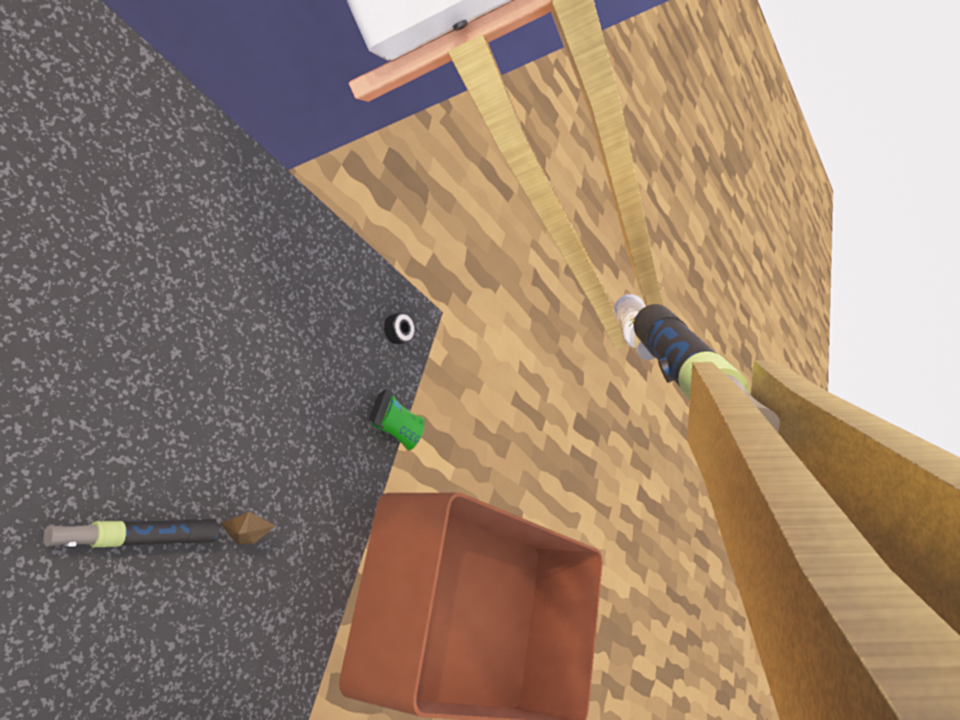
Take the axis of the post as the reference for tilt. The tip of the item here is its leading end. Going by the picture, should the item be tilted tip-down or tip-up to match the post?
tip-down
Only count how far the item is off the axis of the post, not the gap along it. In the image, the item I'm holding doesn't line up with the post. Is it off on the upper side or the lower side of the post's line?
upper
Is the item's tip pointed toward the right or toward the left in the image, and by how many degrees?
Toward the left, 6°
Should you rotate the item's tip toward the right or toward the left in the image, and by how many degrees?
Toward the right, 6°
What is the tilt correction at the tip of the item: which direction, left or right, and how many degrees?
Right, 6°
